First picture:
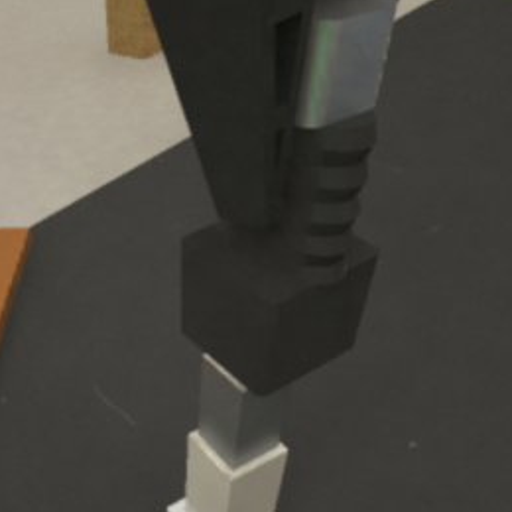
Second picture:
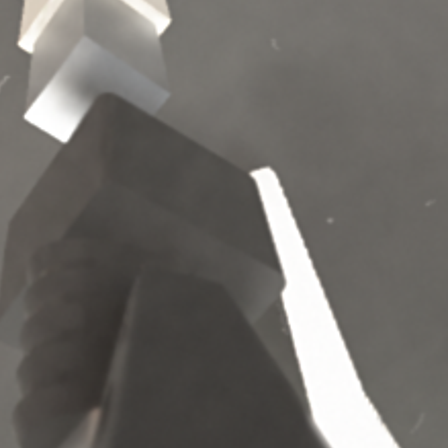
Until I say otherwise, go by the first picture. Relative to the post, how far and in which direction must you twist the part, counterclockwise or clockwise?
Twist it 2° clockwise.
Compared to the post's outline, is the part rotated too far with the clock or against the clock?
against
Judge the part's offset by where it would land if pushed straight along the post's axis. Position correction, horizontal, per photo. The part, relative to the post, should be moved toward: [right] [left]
Left
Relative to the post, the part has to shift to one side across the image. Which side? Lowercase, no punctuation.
left
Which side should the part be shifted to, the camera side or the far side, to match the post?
The far side, 9 mm.
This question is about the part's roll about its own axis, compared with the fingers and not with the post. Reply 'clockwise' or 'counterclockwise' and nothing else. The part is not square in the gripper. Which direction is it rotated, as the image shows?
clockwise
